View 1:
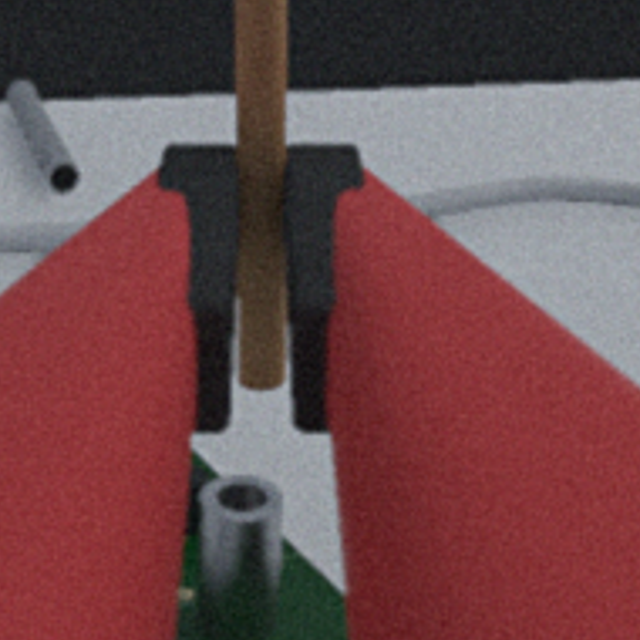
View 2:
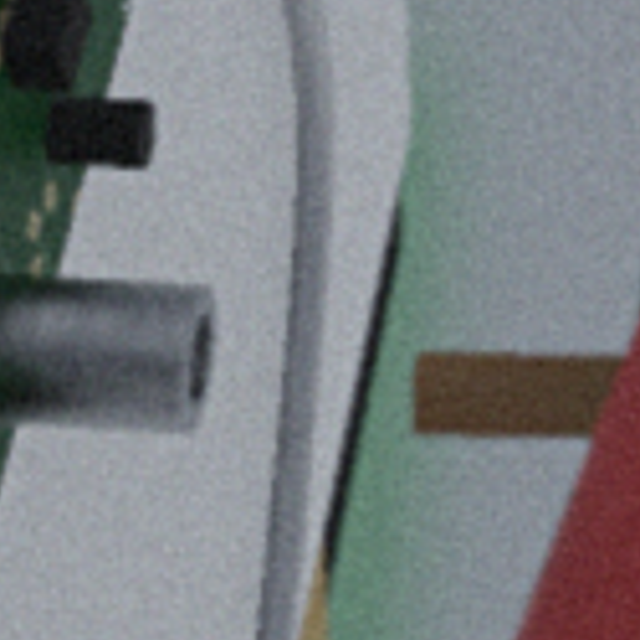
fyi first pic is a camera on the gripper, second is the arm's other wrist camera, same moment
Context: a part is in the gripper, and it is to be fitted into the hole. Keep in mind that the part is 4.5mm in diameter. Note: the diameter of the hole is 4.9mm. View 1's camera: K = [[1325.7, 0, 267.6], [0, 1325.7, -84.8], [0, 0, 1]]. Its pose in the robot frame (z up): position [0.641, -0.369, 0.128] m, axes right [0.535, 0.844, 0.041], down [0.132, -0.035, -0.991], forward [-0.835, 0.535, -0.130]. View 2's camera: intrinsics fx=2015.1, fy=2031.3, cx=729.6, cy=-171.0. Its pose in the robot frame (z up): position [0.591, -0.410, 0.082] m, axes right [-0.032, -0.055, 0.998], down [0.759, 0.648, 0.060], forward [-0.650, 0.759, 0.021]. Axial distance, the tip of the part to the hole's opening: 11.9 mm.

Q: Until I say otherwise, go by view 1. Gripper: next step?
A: Swing the part's tail end 2 degrees to the right, pivoting on its leading end. Move the part 1.4 mm to the left. Then guide it straight in.
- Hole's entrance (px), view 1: (242, 497)
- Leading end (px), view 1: (261, 379)
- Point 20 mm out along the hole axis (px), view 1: (250, 296)
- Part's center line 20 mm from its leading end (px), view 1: (261, 173)
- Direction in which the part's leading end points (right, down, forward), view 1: [0.00, 0.99, 0.13]
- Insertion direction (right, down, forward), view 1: [-0.04, 0.99, 0.13]
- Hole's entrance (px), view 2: (200, 359)
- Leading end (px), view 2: (417, 393)
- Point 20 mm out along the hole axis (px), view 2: (566, 379)
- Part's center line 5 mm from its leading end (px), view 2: (508, 394)
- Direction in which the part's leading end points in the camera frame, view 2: [-1.00, -0.02, -0.01]
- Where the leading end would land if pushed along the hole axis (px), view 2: (200, 381)
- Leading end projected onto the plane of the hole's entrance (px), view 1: (256, 498)

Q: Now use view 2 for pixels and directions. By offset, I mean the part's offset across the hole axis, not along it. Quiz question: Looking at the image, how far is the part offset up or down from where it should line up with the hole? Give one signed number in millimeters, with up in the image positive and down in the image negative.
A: -1.2 mm
